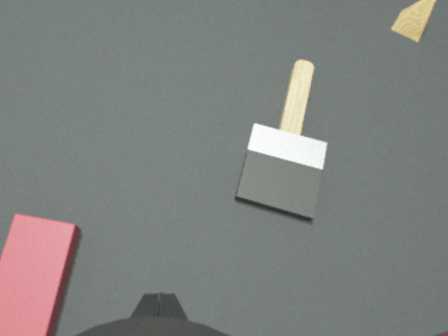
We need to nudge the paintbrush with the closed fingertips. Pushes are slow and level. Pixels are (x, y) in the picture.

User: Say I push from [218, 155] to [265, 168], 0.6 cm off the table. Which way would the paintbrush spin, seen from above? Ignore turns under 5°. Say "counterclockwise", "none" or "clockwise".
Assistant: counterclockwise
